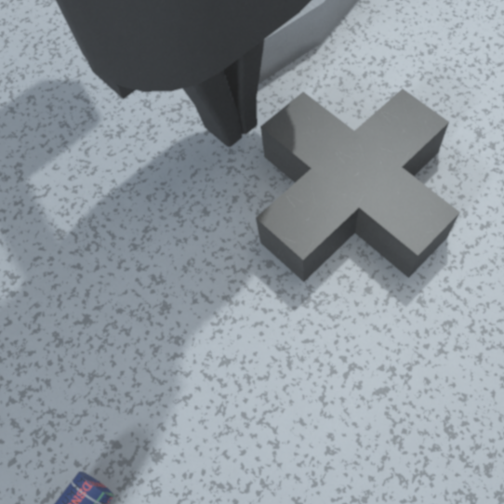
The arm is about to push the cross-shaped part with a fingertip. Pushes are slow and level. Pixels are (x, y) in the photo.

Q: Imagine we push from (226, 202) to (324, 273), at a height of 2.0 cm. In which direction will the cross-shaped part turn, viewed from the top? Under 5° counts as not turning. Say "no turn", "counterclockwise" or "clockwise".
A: counterclockwise
